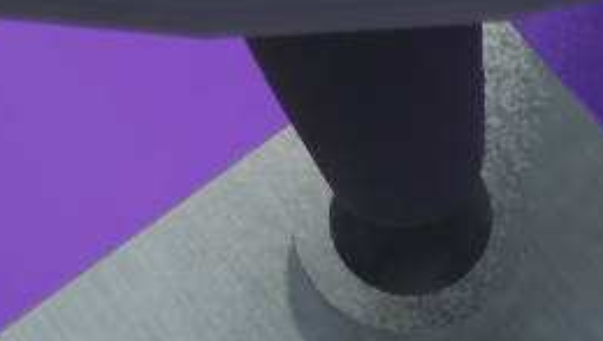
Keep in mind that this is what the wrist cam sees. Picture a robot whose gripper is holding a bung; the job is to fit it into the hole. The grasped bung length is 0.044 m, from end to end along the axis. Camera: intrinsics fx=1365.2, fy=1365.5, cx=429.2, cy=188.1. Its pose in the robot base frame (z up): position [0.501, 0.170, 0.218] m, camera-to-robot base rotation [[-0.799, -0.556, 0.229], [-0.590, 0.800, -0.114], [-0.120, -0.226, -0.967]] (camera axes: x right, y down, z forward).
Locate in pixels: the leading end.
[402, 149]
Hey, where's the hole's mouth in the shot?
[410, 216]
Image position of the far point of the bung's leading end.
[395, 76]
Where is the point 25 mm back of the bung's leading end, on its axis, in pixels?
[369, 34]
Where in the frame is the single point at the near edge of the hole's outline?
[418, 295]
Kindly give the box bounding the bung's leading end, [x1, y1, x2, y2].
[321, 75, 484, 227]
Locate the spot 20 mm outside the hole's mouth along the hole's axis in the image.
[404, 157]
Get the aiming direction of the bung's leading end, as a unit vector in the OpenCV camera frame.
[0.09, 0.34, 0.93]
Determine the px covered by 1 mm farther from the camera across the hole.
8.5
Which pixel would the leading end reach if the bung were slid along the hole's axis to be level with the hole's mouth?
[409, 216]
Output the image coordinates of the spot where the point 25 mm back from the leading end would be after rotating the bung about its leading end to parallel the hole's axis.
[392, 45]
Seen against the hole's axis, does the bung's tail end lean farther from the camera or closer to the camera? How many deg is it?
Farther, 3°
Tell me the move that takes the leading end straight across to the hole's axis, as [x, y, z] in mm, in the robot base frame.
[-0.1, -0.1, 0.0]
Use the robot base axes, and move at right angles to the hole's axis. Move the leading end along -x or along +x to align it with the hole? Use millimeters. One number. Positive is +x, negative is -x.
0
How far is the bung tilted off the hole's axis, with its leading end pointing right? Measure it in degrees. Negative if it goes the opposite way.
4
